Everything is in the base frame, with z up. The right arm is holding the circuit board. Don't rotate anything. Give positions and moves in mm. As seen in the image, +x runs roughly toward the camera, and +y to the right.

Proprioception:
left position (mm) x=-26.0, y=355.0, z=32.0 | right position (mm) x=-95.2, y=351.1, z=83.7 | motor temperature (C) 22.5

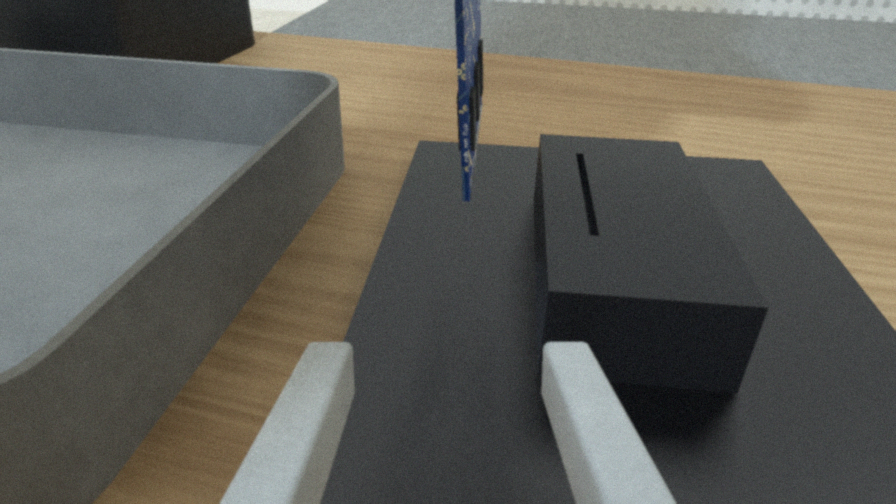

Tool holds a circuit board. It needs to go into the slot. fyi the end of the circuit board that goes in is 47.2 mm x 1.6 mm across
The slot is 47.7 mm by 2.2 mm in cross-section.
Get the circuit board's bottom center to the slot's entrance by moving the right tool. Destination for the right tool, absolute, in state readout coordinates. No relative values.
x=-96.1, y=380.9, z=74.1
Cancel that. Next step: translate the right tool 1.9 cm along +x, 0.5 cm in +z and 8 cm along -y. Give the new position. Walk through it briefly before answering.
Now at x=-95.2, y=351.1, z=83.7
Move by x=19.0, y=-80.0, z=5.0
x: -95.2 + 19.0 = -76.2
y: 351.1 - 80.0 = 271.1
z: 83.7 + 5.0 = 88.7
Answer: x=-76.2, y=271.1, z=88.7
